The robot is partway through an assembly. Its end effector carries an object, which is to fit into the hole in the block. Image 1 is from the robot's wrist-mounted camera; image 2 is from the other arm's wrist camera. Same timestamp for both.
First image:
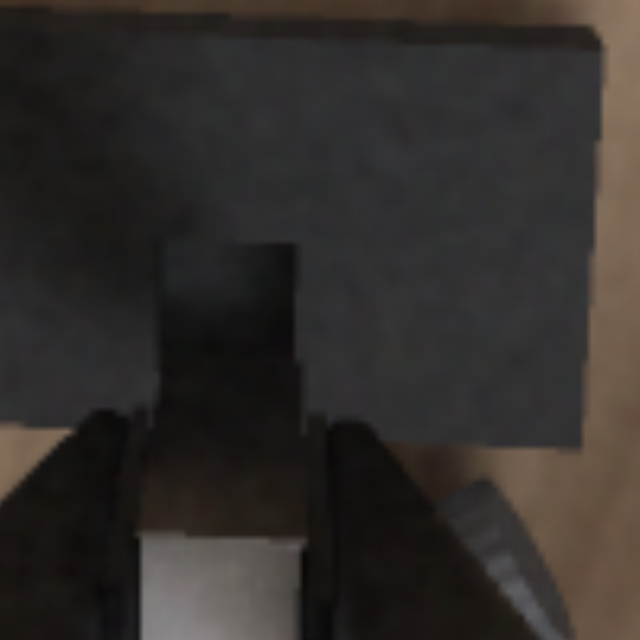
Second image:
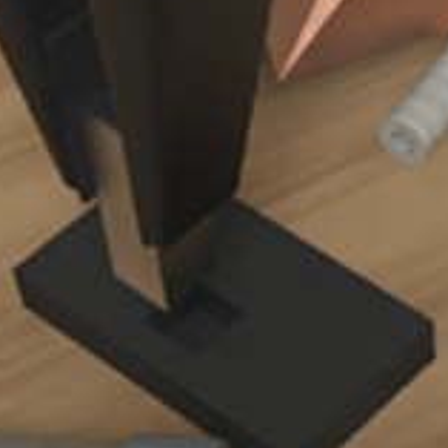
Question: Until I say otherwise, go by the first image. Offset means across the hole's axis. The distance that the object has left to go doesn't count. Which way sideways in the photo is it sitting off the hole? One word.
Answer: right
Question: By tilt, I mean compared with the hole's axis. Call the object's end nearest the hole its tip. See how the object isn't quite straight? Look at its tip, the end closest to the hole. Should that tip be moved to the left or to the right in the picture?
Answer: Right
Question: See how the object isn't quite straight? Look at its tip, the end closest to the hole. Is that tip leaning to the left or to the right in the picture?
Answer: Left
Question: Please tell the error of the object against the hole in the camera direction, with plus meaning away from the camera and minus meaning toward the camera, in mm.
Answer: +4.1 mm
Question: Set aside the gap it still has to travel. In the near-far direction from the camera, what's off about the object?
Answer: It's too far from the camera.
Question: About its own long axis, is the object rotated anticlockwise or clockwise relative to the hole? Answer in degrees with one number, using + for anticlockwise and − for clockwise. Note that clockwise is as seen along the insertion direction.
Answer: 0
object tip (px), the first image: [231, 423]
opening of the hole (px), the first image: [226, 307]
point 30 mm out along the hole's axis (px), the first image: [202, 450]
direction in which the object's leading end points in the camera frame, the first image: [0.01, -0.20, 0.98]
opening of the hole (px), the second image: [194, 316]
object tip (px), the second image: [167, 273]
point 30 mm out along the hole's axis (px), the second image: [165, 170]
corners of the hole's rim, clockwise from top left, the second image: [141, 320], [193, 277], [246, 312], [194, 356]
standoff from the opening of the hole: 13.9 mm
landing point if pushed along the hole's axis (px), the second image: [180, 337]
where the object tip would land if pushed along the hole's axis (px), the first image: [240, 358]
